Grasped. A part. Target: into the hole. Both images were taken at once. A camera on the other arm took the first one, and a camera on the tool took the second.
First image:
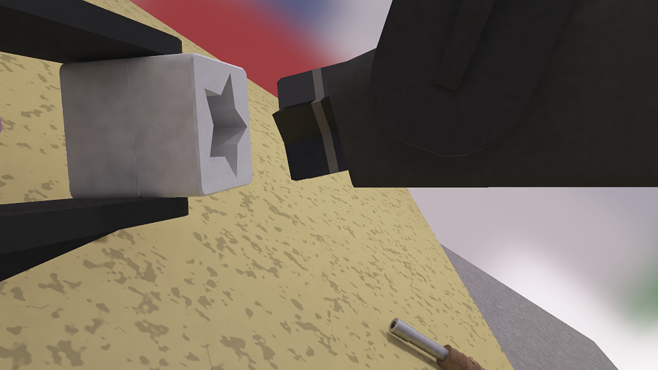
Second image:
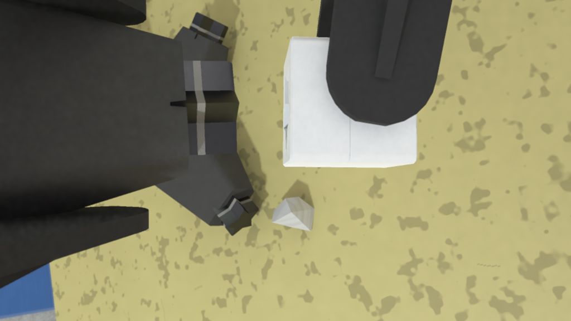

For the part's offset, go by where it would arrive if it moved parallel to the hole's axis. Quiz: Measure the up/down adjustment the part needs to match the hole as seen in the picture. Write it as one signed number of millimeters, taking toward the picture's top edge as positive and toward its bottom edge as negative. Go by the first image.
+2.2 mm
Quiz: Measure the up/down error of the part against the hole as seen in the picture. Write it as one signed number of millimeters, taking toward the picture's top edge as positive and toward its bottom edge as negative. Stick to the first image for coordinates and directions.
-2.2 mm
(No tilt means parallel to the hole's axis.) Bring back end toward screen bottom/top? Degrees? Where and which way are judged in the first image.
Toward screen bottom, 10°
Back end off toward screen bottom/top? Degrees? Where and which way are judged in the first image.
Toward screen top, 10°
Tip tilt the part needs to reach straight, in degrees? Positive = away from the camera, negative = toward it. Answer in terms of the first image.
+5°
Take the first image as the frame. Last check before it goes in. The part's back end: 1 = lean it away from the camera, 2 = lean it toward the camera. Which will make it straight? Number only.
2
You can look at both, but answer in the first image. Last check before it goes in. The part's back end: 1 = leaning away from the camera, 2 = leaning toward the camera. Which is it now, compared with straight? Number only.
1
